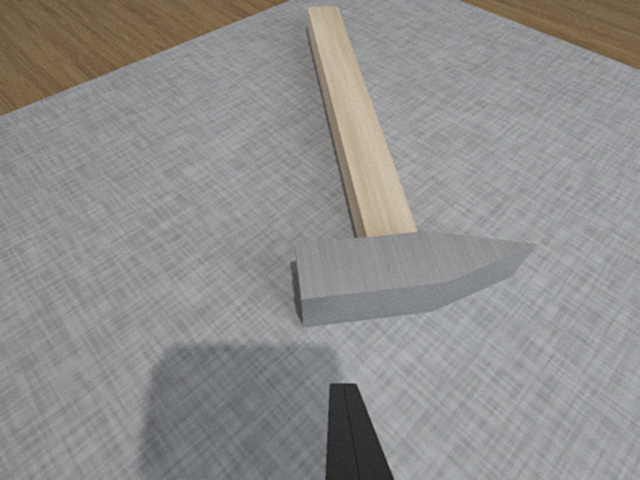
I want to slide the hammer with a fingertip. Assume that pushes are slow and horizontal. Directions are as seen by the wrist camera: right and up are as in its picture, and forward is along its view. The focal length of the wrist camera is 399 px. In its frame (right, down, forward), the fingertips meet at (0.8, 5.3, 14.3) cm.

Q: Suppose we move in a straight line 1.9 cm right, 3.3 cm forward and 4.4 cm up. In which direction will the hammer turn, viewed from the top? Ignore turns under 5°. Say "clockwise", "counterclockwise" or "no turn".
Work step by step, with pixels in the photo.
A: The push goes from (342, 388) to (380, 260).
In the photo, it goes mostly up.
The center of mass is at (384, 245). Projected to the push's height, it's at (386, 234).
The push's line passes through the center of mass.
Pushing up, through the center of mass, slides it with almost no turn.
Answer: no turn
